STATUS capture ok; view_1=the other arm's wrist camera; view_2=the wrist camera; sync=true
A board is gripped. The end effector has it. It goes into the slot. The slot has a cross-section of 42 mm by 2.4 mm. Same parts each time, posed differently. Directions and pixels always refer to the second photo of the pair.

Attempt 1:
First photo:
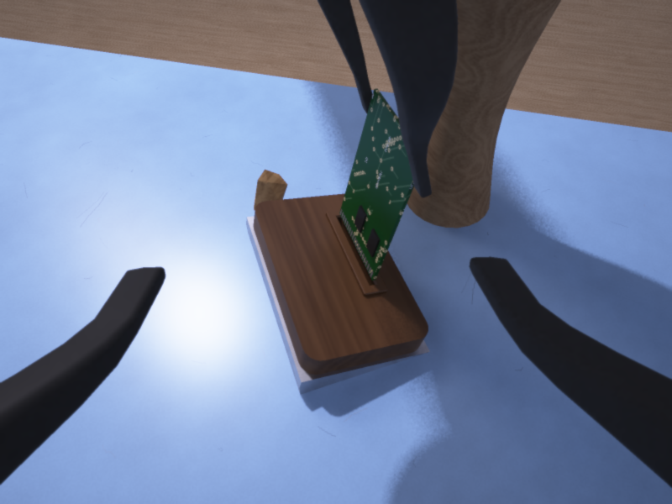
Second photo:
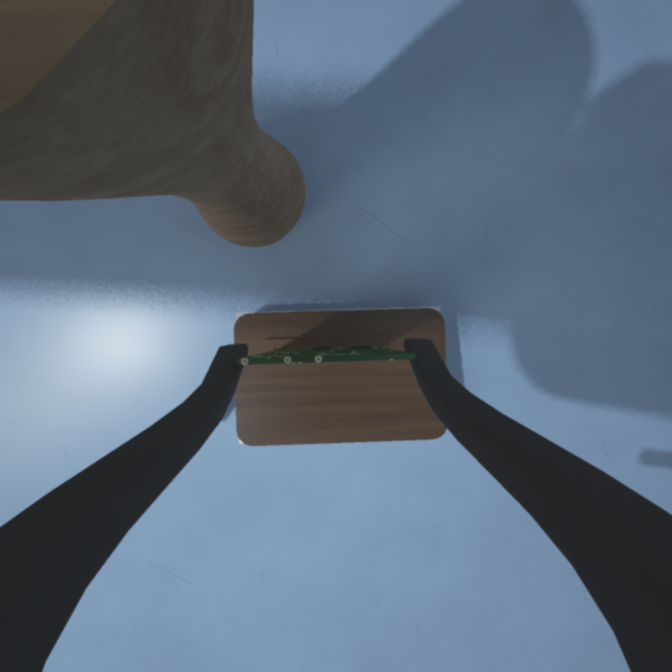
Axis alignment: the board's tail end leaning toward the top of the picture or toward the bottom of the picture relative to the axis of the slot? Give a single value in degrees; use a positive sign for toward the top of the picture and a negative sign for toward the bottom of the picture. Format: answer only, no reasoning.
0

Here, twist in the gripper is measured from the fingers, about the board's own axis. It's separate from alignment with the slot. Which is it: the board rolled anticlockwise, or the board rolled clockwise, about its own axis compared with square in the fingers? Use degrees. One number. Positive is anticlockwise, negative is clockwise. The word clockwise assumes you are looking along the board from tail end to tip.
0

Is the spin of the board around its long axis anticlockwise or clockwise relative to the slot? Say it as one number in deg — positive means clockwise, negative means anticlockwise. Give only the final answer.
0

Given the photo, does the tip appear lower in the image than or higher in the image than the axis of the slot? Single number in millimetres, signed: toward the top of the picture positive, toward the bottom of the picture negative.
0

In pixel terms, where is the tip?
[326, 350]

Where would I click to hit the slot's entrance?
[326, 350]

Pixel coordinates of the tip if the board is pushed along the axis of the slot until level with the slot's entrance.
[326, 350]

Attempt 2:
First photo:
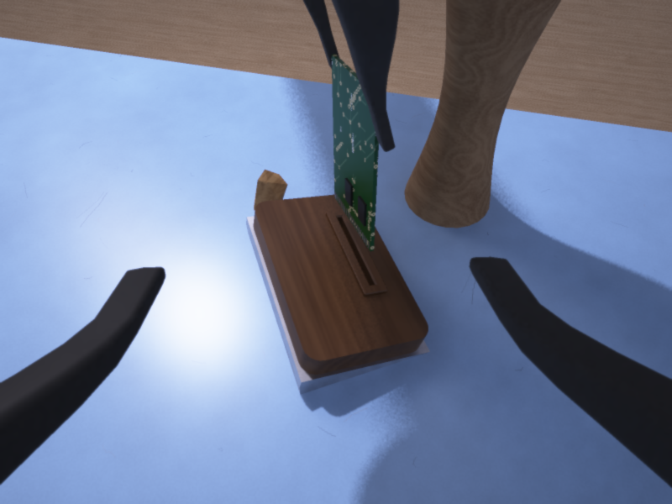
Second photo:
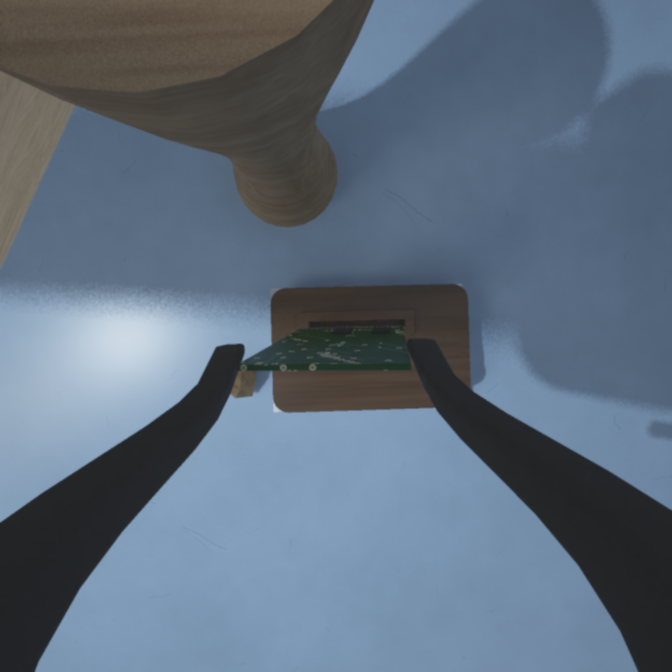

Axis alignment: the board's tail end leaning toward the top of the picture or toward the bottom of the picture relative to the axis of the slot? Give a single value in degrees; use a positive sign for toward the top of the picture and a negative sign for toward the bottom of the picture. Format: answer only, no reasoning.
-9

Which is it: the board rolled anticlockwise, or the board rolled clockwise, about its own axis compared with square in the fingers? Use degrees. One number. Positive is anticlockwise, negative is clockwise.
1

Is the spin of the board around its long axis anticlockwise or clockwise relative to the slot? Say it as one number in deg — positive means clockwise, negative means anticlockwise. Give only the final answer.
0

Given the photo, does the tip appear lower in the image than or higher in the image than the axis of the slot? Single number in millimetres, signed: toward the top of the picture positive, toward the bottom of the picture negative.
-3

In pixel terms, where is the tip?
[350, 328]

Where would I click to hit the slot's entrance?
[357, 323]

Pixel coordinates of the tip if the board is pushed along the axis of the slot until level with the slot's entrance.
[348, 329]

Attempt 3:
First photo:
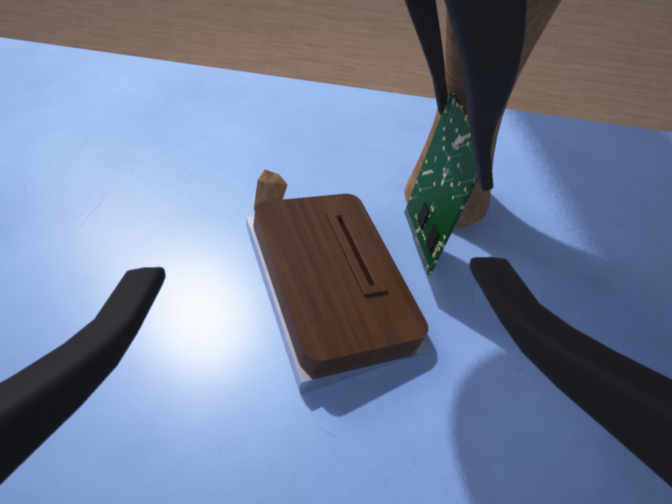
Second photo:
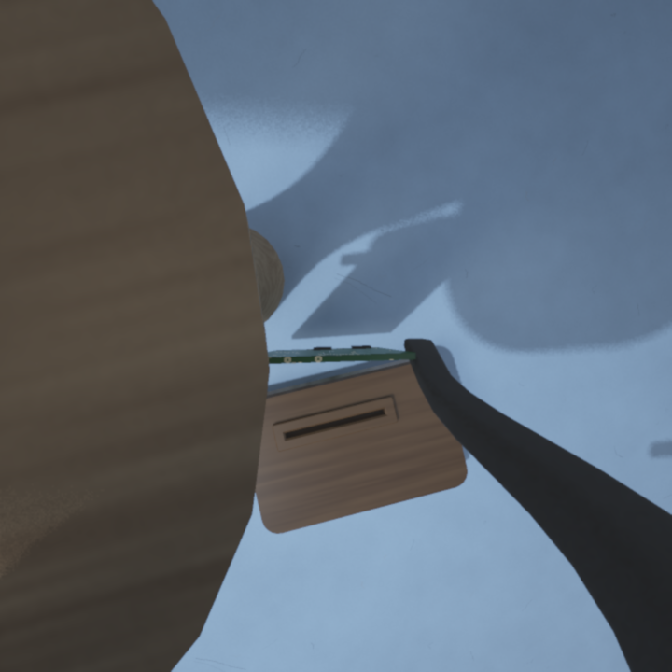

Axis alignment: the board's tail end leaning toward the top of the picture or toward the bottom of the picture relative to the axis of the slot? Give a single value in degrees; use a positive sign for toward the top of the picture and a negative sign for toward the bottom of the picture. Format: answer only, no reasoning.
0

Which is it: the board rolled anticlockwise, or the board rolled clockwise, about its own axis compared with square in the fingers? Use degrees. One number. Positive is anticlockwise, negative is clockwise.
0

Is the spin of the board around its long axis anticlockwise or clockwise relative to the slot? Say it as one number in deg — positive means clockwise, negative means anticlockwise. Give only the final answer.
11

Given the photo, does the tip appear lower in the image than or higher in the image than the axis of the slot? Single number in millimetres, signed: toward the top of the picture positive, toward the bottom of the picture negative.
30

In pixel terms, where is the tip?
[326, 350]

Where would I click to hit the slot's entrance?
[335, 423]

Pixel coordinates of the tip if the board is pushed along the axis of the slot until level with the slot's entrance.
[326, 350]
